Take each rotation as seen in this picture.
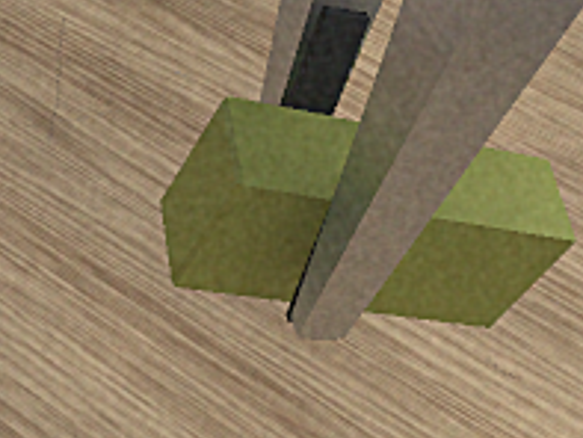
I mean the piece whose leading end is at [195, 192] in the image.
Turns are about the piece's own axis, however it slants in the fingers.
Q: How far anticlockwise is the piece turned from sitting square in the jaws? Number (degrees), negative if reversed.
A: -16
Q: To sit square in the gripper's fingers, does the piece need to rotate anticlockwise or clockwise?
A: Anticlockwise
